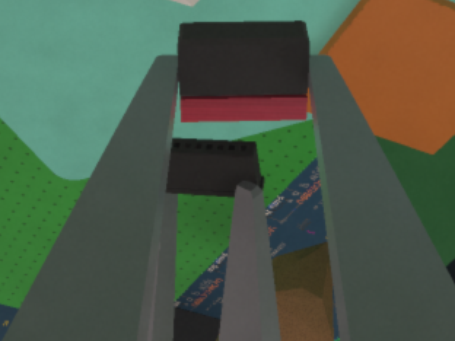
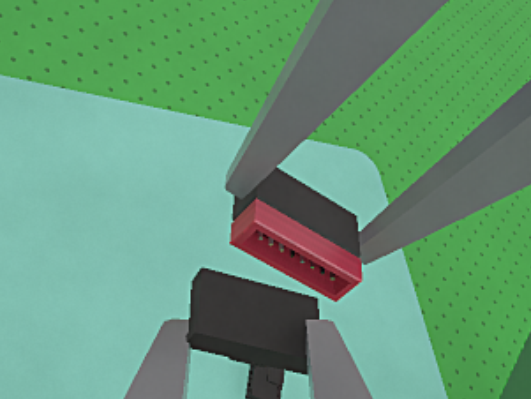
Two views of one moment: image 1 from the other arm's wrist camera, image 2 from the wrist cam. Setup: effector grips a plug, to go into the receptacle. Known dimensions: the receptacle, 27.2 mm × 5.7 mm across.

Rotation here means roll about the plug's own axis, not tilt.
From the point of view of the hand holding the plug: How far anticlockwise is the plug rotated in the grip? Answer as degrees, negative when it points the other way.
-24
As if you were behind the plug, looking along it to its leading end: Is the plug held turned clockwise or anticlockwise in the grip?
clockwise
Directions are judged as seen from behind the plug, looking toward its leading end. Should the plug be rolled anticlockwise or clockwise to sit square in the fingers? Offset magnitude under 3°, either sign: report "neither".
anticlockwise
